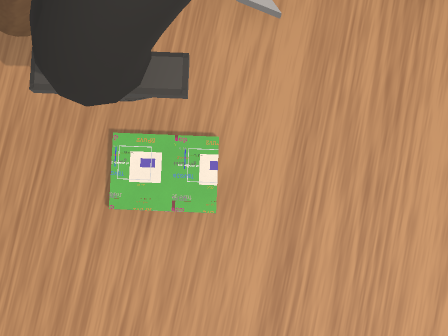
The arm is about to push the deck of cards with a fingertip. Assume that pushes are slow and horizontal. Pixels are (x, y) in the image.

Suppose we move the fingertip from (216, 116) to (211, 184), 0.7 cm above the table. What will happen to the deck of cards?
It slides, and turns clockwise by about 35° (seen from above).
